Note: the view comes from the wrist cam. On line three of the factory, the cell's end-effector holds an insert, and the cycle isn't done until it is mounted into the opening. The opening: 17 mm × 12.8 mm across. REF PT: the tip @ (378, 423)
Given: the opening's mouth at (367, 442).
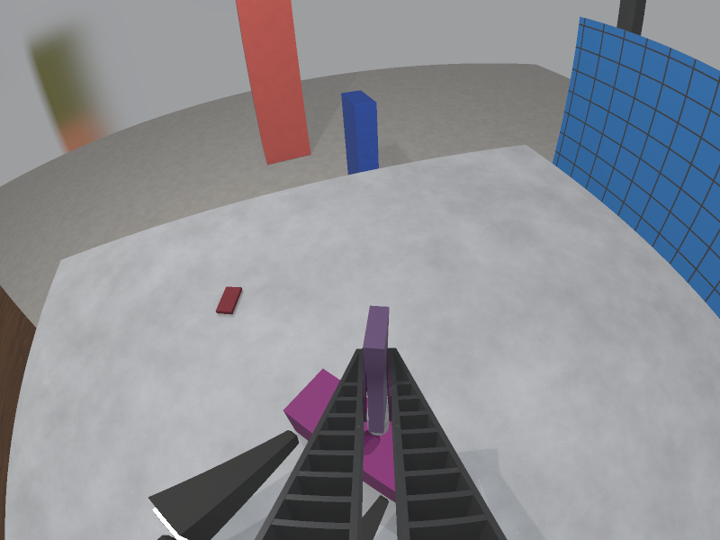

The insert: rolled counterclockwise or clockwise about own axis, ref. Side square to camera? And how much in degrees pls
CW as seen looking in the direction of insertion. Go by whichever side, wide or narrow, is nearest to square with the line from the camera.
7° clockwise
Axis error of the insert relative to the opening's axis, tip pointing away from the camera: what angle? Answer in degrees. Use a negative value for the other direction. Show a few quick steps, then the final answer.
If it were straight, the insert would be seen about 21° from end-on
It's seen about 26° from end-on
Its top leans 26 - 21 = 5° away from the camera, so its tip points towards the camera
=> -5
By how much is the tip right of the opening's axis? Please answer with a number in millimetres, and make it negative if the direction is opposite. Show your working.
Tip at (378, 423), opening at (367, 442)
Gap along the axis ≈ 28.2 mm
Pushed straight in, it lands at (379, 439)
Its miss has a component of 11.9 px right
Scale that way ≈ 1.69 px/mm
Offset = 11.9 / 1.69 = 7.0 mm
=> 7.0
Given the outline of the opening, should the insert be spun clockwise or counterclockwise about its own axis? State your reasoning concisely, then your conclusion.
Across its tip, its midline runs from (368, 422) to (388, 424)
Matched to the opening, that would run from (370, 418) to (386, 428)
So it's rolled about 30° counterclockwise
=> clockwise
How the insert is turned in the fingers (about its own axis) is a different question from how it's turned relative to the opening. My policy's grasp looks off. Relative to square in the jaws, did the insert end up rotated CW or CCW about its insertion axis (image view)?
CW
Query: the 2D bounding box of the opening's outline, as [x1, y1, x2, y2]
[354, 430, 380, 455]
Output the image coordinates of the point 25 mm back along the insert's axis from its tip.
(378, 400)
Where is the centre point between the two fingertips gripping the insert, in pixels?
(376, 361)
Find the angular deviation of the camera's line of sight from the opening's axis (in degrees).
18
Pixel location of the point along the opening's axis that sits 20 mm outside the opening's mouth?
(365, 431)
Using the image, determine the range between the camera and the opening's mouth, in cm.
22.3 cm
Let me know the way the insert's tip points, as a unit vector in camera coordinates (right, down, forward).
[0.05, 0.77, 0.63]
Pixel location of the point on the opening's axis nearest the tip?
(365, 426)
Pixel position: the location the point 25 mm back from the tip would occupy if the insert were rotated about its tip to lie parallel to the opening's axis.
(377, 404)
